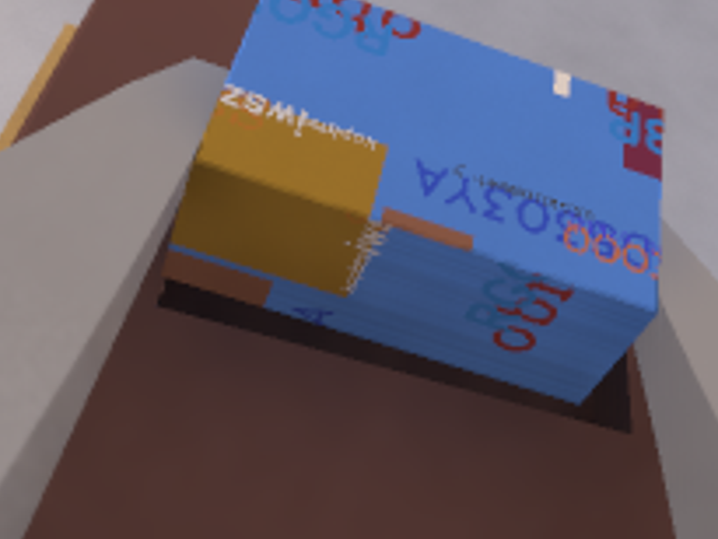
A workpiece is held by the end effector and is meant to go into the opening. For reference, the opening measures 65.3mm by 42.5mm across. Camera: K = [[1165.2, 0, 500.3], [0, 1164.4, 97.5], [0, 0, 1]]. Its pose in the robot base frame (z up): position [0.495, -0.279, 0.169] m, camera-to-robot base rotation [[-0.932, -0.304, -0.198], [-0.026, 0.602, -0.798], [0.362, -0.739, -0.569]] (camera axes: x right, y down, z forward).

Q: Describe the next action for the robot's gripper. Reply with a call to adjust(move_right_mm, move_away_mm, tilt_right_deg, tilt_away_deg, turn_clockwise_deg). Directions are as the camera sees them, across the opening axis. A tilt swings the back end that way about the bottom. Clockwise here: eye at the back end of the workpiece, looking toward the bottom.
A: adjust(3.5, 1.2, -2, 9, -2)

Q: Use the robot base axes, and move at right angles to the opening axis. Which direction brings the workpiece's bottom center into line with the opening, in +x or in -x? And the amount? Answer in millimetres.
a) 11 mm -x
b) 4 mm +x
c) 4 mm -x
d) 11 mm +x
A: c

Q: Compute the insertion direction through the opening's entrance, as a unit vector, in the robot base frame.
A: [0.00, 0.00, -1.00]

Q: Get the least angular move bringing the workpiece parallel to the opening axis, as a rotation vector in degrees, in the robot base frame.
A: [9, 0, 0]

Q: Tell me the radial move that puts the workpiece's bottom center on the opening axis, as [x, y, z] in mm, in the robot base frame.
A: [-3.7, -0.4, 0.0]
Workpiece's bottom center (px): [399, 238]
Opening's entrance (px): [418, 257]
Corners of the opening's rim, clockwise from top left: [228, 100], [616, 220], [632, 435], [156, 306]
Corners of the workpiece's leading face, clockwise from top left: [237, 86], [594, 207], [578, 405], [160, 277]
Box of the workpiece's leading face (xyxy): [160, 86, 594, 405]
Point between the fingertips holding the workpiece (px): [427, 156]
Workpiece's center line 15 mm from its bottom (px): [432, 176]
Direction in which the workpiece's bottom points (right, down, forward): [-0.35, 0.64, 0.69]
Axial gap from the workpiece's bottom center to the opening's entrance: 3 mm
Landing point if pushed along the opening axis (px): [393, 252]
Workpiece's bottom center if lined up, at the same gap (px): [424, 244]
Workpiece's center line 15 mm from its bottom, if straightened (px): [434, 164]
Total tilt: 9°
